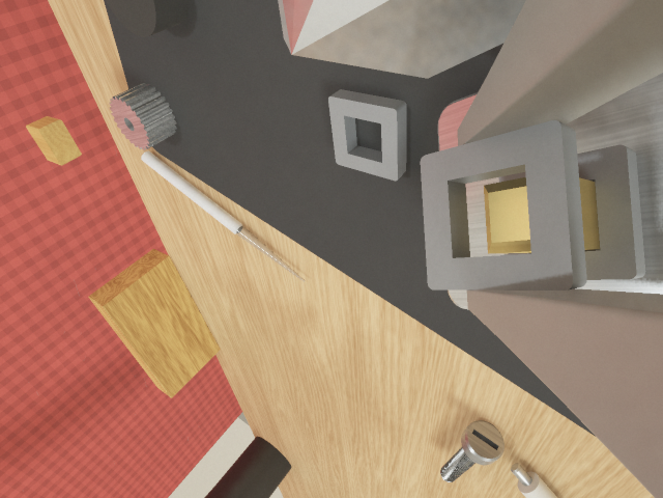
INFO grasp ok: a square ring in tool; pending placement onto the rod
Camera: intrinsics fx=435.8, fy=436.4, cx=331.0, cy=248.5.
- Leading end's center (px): (503,215)
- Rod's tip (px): (514,214)
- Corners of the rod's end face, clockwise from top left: (488,192), (538,183), (542,238), (491,242)
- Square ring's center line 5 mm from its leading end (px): (489,214)
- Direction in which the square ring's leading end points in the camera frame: [0.74, -0.01, 0.67]
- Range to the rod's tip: 8.6 cm
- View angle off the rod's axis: 26.8 degrees
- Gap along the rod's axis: 1.7 mm
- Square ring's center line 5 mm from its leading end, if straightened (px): (489,214)

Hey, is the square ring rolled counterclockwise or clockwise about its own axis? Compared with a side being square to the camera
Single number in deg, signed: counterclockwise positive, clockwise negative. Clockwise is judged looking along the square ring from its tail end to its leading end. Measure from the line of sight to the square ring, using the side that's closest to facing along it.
11.7

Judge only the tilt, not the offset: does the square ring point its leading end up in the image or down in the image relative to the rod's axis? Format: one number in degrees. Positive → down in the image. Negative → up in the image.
0.0

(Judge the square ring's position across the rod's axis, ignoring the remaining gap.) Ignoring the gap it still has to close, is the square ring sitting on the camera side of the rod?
No

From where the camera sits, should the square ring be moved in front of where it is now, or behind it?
in front

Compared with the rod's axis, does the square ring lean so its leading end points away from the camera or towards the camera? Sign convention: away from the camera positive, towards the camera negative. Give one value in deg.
1.5
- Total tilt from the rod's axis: 1.5 degrees
